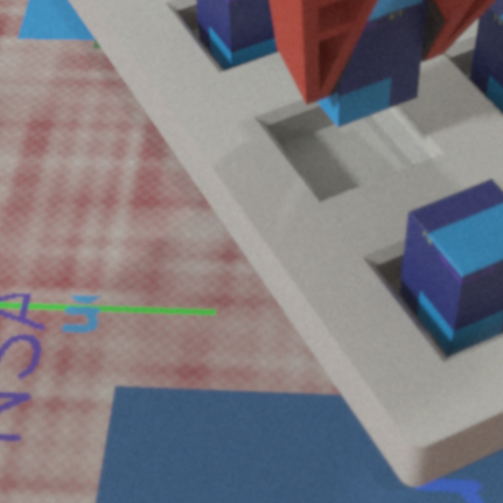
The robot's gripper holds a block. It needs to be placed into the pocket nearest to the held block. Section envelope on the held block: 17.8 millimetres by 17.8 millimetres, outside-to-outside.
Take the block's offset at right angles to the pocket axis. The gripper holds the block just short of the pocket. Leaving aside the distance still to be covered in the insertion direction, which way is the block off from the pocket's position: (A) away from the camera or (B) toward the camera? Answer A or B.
A
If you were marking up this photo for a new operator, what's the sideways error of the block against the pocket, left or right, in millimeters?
Right, 1 mm
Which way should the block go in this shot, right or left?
It should go left.
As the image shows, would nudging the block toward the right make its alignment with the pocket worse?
Yes
